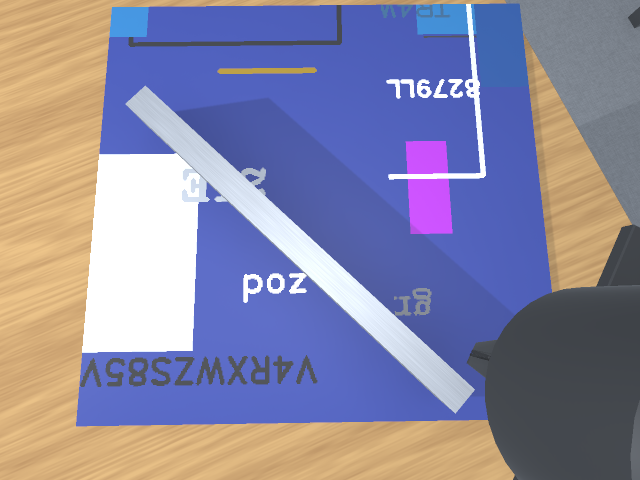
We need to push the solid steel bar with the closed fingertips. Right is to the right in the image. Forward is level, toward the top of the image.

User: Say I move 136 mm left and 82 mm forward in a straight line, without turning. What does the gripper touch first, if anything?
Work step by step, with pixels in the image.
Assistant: Path of the gripper's tip: [473, 354] to [236, 211]
Height above the table: 22 mm to 22 mm
After 37 mm, a finger hits the solid steel bar at [408, 328].
Answer: The solid steel bar
